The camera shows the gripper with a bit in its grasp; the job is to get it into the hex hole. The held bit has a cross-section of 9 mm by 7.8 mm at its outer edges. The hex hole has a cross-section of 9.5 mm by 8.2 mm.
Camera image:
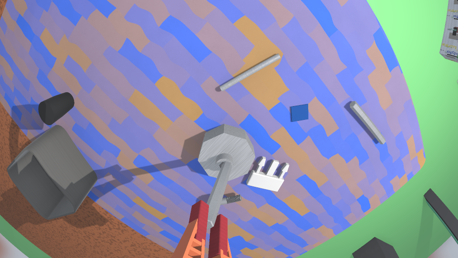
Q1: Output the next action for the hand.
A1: Tilt the bit's back end 9.1° to the right and 7.3° away from the viewer, pivoting on its tip. Roll it 2.9° anticlockwise, as seen from its back end. Shift the bit 2.7 mm to the left and 1.8 mm away from the viewer. Then guide it straight in.
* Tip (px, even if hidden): (227, 165)
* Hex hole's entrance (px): (224, 165)
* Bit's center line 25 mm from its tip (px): (222, 179)
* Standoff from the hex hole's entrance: 1.3 mm
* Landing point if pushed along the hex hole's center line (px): (227, 164)
